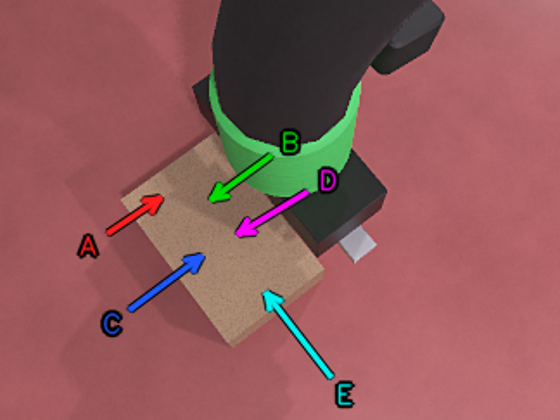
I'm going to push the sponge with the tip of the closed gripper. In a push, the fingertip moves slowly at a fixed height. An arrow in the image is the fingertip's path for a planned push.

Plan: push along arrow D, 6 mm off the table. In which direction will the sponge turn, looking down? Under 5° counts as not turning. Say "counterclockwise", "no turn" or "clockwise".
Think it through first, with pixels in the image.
The push goes from [306, 192] to [239, 233].
In the image, it goes mostly left.
The center of mass is at [223, 239]. Projected to the push's height, it's at [225, 243].
The push's line passes through the center of mass.
Pushing left, through the center of mass, slides it with almost no turn.
Answer: no turn
